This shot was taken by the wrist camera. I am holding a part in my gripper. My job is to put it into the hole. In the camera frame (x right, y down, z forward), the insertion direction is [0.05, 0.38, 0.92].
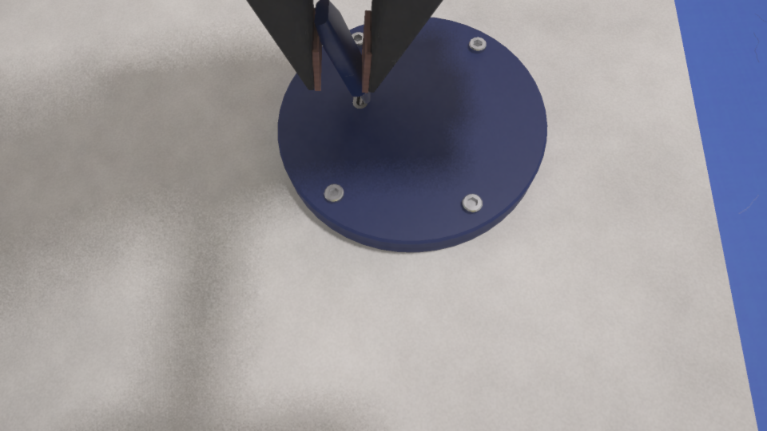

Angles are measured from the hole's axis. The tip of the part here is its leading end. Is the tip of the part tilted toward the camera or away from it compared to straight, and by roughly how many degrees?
Toward the camera, 4.5°
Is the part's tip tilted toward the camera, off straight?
Yes.
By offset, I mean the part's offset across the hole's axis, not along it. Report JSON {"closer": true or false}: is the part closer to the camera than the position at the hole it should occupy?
{"closer": true}
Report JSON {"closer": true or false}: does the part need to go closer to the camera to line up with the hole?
{"closer": false}
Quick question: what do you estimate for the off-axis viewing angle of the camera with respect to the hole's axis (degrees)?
37.5
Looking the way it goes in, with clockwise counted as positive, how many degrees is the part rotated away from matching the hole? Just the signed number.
-7.2
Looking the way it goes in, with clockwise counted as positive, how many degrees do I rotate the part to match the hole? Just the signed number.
+7.2
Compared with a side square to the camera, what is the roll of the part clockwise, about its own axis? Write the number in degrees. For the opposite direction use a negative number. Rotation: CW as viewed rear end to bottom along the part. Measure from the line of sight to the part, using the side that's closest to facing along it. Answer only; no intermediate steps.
22.3
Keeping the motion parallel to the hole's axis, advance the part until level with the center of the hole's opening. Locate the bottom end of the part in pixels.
(367, 96)
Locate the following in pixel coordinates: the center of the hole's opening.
(361, 95)
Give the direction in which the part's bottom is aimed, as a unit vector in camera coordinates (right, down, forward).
[0.31, 0.40, 0.86]
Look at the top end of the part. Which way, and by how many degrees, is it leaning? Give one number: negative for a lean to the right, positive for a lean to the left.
+15.0°
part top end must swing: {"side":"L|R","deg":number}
{"side":"R","deg":15.0}
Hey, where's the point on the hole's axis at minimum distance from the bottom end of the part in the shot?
(360, 93)
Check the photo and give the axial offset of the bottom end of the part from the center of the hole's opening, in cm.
0.14
